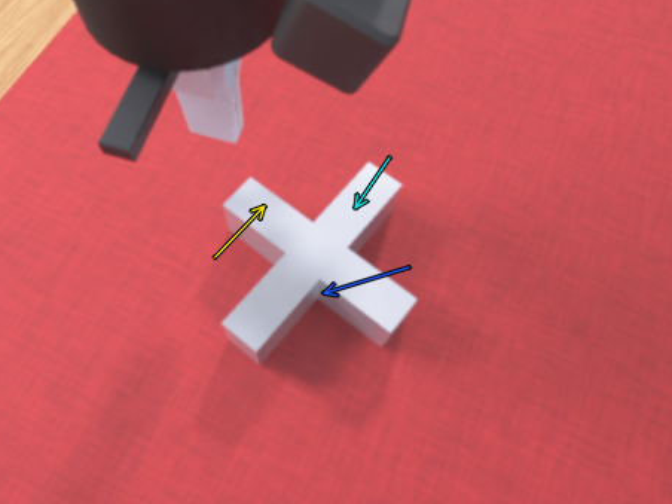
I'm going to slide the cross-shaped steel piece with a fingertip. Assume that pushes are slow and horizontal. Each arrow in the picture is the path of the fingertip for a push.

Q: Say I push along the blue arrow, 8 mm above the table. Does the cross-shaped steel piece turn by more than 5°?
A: Yes.
